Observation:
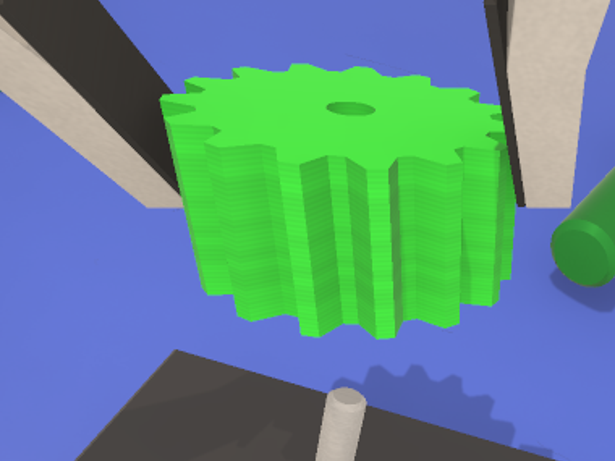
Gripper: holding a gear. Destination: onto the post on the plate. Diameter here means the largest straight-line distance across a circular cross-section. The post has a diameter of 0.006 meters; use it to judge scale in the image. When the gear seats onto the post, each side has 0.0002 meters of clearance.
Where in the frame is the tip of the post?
(347, 395)

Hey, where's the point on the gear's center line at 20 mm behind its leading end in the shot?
(351, 121)

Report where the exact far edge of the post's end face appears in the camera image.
(349, 387)

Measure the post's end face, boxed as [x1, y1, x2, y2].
[333, 387, 361, 404]

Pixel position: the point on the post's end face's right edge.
(361, 398)

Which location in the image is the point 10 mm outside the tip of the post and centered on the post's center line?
(358, 342)

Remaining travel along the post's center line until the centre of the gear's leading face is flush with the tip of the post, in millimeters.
17.8 mm

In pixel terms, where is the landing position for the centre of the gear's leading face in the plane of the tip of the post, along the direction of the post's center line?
(343, 358)

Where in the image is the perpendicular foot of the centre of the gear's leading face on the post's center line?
(367, 296)

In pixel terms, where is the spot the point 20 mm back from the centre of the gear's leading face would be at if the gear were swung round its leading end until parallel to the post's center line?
(386, 128)

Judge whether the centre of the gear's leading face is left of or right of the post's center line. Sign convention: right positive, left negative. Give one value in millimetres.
-1.7

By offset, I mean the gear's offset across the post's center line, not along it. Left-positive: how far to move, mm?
-1.7 mm

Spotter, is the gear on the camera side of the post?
No

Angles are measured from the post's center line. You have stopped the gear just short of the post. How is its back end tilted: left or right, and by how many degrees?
Left, 13°

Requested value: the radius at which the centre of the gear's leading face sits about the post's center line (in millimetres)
10.2 mm
